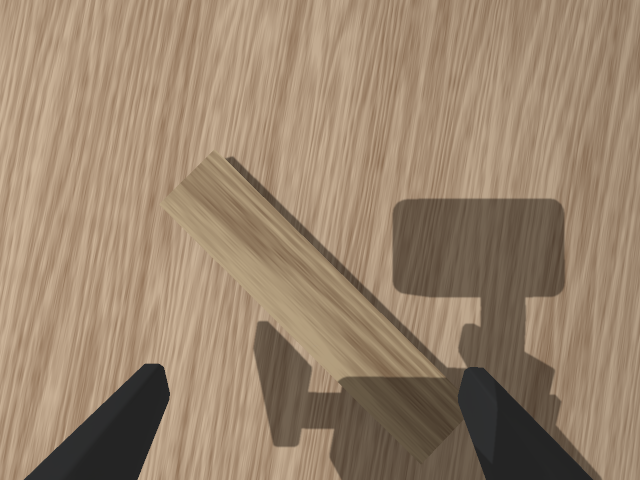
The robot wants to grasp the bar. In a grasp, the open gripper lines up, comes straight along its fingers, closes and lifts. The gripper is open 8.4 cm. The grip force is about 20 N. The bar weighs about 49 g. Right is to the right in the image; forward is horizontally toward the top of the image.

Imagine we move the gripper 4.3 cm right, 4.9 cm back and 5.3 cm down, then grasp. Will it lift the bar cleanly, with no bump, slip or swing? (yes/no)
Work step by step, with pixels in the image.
Open fingertips: [317, 442] and [503, 444]
Their height above the table: 0.9 cm
Way in: clear.
The fingers overlap it by 0.7 cm from their tips.
They meet a corner or a slope.
That's too steep for friction to hold.
Answer: no

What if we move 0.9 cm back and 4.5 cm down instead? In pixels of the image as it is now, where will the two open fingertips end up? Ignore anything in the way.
[216, 357] and [413, 360]

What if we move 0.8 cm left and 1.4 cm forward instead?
[139, 330] and [432, 334]

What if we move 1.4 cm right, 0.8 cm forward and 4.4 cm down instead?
[248, 318] and [447, 320]

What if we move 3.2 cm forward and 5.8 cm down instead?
[225, 261] and [405, 264]

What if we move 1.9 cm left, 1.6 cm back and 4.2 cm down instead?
[169, 377] and [371, 379]

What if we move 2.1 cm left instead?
[93, 380] and [388, 384]
